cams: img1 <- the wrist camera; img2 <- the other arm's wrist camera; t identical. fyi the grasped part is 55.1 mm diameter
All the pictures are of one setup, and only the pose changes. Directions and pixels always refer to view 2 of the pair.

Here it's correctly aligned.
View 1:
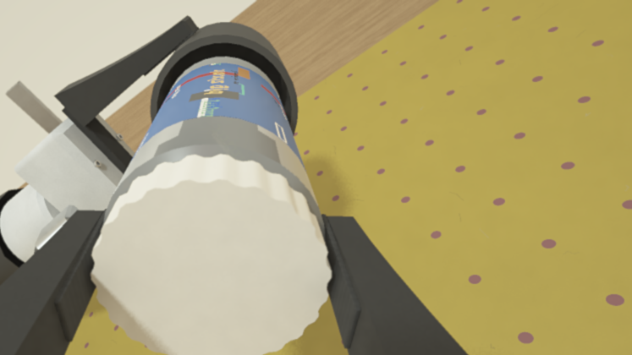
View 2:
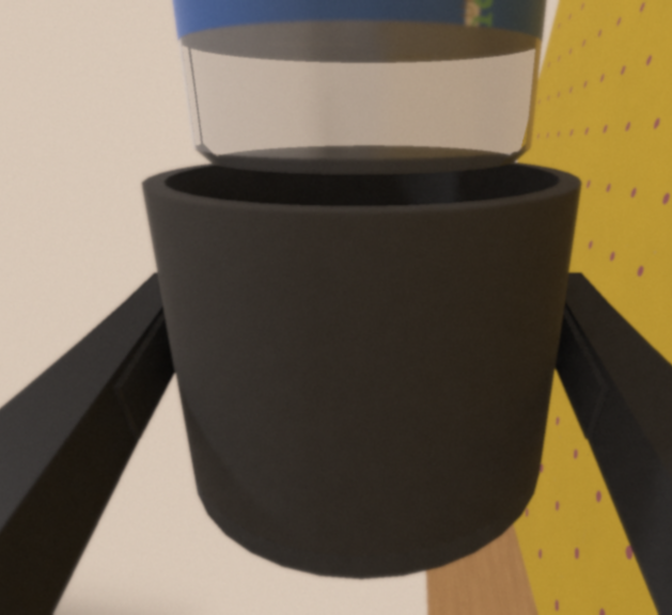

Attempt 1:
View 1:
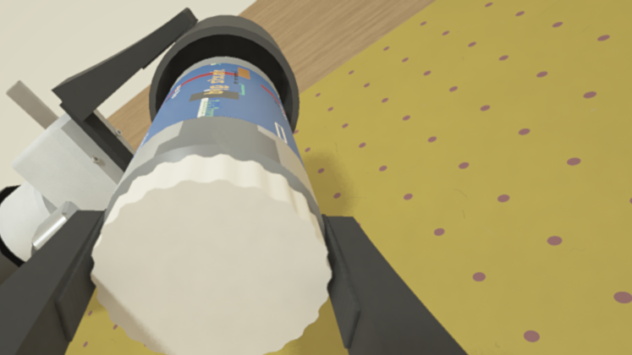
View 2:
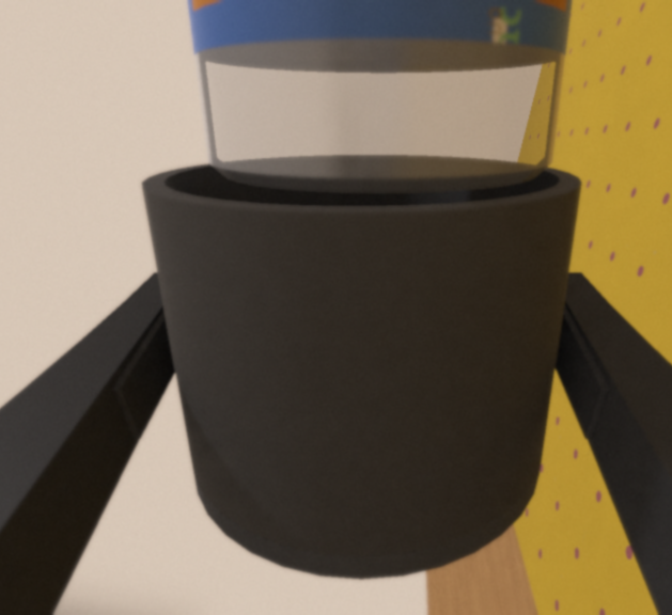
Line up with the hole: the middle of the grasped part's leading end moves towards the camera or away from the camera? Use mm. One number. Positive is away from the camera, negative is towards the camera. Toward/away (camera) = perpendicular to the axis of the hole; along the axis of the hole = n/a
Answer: +2.3
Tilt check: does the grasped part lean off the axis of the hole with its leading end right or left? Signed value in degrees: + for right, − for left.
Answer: 0
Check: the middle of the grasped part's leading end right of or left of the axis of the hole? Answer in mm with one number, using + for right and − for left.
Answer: +2.8
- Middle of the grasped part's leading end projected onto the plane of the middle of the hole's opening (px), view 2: (380, 173)

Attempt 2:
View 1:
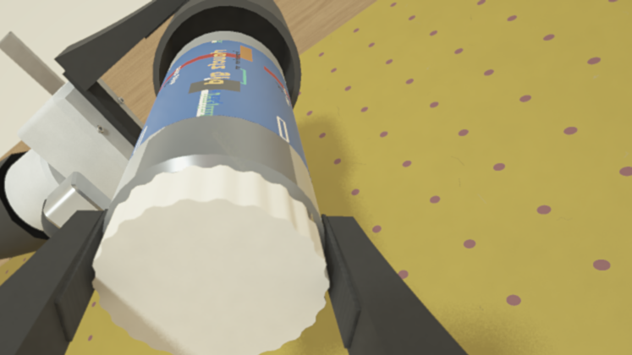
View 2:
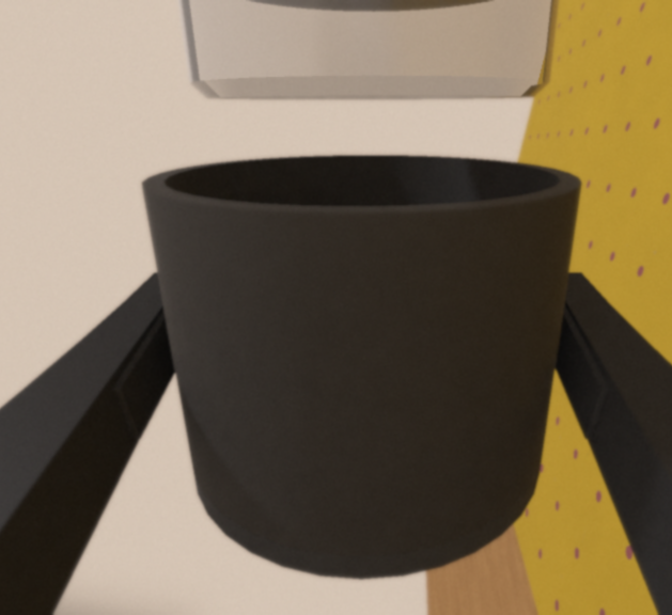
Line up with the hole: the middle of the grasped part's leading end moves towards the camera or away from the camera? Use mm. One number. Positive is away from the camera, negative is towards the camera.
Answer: +1.5
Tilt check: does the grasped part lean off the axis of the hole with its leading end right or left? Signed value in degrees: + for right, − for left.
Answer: 0
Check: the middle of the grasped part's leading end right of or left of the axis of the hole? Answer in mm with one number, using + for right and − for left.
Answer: +1.3
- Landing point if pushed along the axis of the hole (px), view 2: (372, 173)
